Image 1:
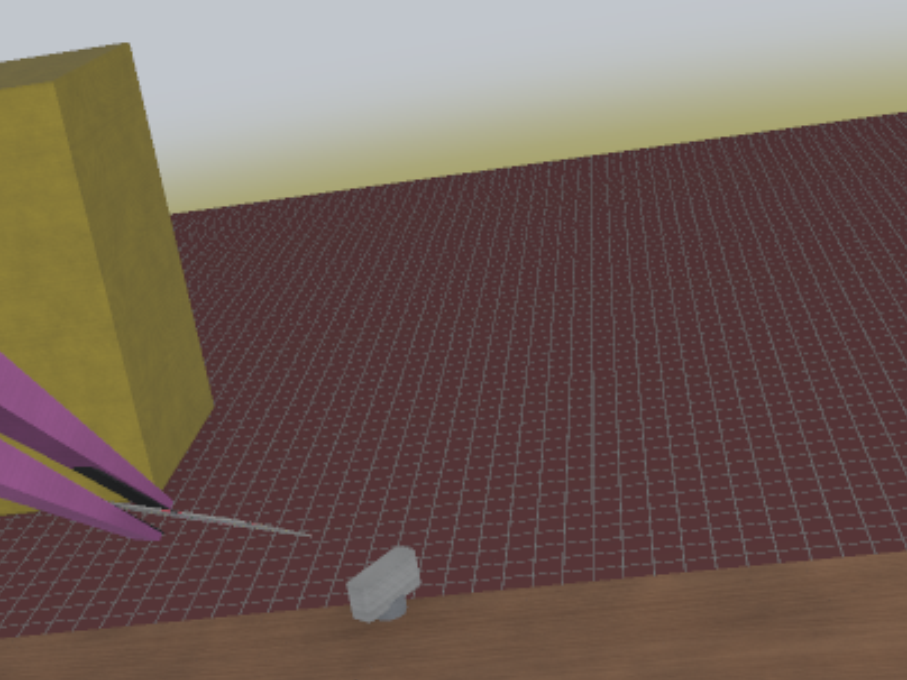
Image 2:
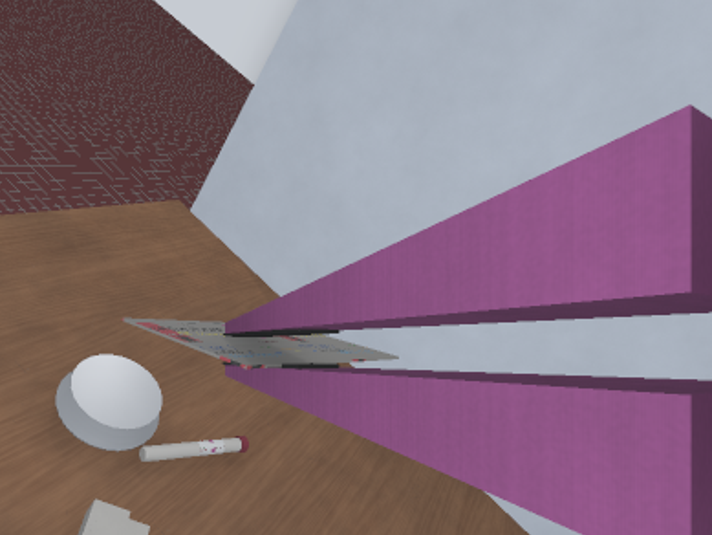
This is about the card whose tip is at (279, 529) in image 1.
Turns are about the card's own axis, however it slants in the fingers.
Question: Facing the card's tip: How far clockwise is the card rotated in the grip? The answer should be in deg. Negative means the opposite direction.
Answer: -15.0
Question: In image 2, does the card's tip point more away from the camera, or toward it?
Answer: Away
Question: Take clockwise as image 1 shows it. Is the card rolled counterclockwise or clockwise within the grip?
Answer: Counterclockwise
